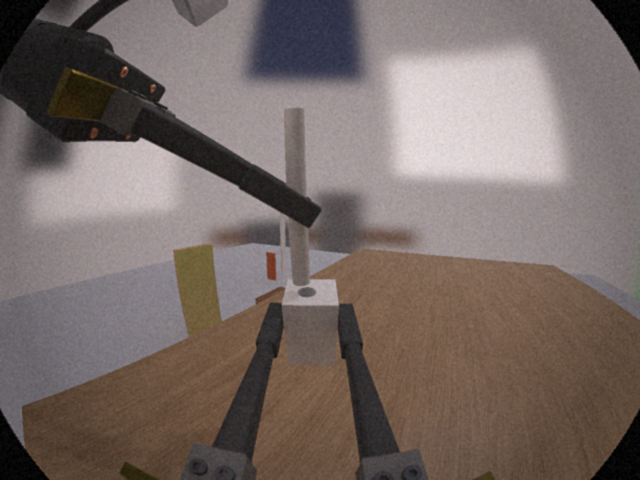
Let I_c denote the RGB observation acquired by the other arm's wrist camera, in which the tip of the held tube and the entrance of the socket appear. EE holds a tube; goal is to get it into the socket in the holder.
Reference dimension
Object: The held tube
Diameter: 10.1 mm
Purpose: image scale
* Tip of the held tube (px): [301, 281]
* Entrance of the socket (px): [306, 292]
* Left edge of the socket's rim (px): [297, 292]
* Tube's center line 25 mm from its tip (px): [298, 240]
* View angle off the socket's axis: 57.0 degrees
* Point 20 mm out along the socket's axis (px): [306, 261]
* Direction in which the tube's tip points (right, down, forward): [0.02, 0.95, 0.31]
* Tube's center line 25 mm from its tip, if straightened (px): [300, 240]
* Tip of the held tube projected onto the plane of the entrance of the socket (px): [301, 292]
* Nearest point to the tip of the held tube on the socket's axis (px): [306, 281]
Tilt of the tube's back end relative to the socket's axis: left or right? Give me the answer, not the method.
Left
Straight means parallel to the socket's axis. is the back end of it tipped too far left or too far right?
left
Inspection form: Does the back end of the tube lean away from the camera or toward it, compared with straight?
The back end leans 1.7° away from the camera.
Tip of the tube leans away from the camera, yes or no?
No
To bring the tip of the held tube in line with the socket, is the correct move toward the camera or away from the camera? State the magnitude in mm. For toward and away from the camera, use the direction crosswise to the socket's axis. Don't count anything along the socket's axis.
0 mm
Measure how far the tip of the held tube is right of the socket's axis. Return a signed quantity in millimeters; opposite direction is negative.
-3
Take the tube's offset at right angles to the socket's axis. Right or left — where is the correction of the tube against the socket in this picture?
Right
